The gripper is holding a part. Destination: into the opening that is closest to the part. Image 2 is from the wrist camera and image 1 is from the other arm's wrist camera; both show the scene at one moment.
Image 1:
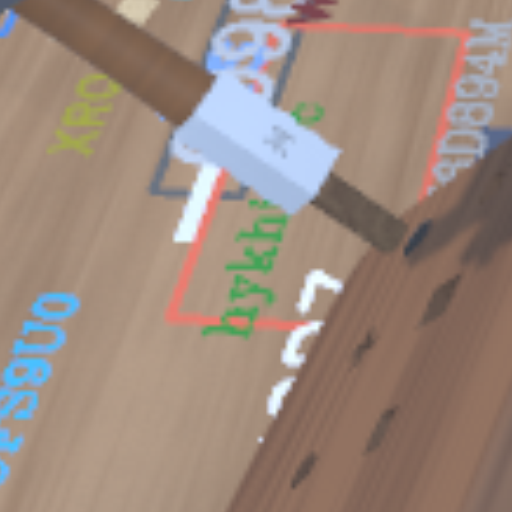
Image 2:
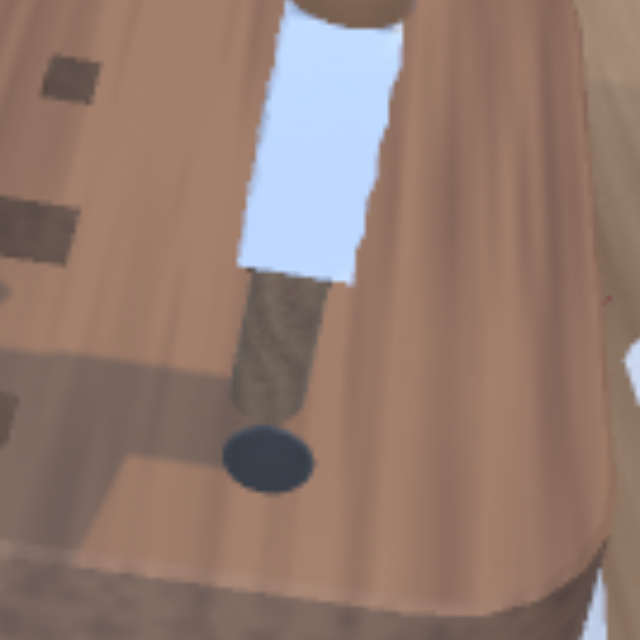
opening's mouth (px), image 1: (417, 237)
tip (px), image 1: (397, 240)
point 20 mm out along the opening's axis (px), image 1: (284, 145)
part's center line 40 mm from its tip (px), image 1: (114, 45)
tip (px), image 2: (266, 396)
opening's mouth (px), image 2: (268, 459)
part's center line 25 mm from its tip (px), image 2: (337, 49)
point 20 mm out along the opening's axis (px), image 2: (321, 183)
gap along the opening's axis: 2.3 mm
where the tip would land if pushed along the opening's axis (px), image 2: (260, 427)
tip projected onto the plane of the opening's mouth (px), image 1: (412, 250)

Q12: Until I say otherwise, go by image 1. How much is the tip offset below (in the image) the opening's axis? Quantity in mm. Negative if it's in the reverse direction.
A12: 1.7

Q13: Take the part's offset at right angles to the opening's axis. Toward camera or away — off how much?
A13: 2.0 mm toward the camera.

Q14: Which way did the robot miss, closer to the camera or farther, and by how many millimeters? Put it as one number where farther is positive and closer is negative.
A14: -2.0 mm
